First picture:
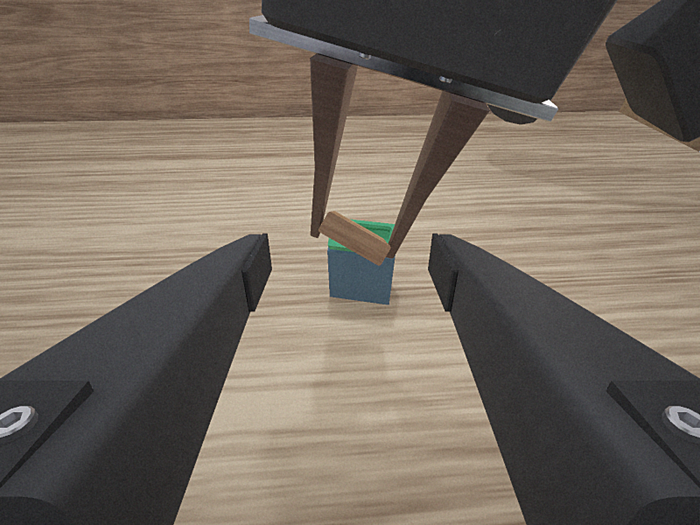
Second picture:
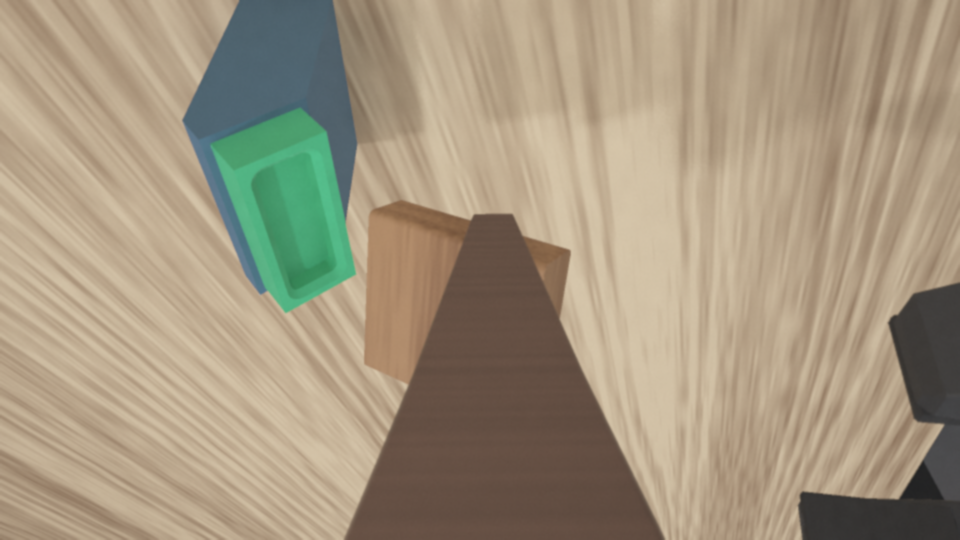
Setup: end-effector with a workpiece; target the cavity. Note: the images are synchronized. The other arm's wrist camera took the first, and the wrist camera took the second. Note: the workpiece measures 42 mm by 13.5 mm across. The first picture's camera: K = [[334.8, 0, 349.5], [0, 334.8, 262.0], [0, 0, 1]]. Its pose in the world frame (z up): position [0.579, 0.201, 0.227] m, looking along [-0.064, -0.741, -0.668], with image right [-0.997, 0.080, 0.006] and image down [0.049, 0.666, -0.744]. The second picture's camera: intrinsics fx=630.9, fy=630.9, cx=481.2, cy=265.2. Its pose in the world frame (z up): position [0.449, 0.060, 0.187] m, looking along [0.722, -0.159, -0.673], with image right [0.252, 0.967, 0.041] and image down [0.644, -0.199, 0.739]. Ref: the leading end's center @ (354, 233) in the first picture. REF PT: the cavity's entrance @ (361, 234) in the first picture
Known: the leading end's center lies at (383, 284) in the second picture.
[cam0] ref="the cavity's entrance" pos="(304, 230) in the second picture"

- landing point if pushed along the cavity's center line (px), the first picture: (357, 242)
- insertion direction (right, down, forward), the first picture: [0.10, 0.20, 0.98]
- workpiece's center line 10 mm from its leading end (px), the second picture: (416, 296)
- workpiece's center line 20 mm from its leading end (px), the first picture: (354, 235)
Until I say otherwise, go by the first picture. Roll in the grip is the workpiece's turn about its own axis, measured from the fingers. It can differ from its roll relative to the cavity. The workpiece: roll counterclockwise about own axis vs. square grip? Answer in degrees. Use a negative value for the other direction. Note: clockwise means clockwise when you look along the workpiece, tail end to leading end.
-14
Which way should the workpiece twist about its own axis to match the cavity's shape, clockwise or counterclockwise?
counterclockwise
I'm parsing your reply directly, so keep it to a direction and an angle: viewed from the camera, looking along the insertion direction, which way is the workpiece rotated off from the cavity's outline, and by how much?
clockwise 22°
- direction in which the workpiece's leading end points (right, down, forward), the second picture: [-0.85, -0.28, 0.44]
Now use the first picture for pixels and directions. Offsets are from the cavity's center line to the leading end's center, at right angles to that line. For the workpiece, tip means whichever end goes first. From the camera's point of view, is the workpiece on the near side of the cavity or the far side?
The near side.
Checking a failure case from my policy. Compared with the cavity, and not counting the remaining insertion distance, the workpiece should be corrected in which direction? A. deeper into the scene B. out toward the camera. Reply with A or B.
A
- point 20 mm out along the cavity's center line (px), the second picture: (343, 274)
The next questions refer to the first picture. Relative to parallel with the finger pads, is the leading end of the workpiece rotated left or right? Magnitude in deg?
0°
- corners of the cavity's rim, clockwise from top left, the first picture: (336, 223), (390, 228), (387, 247), (333, 240)
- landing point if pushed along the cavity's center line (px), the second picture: (328, 225)
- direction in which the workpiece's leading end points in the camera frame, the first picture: [0.01, -0.16, 0.99]
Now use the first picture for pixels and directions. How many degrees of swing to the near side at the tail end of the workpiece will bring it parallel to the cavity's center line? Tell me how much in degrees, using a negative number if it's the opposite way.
-21
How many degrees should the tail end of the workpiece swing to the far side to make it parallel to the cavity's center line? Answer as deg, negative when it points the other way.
+21
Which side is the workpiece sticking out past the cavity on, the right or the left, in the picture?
left
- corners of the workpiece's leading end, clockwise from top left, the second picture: (368, 210), (404, 198), (396, 346), (363, 367)
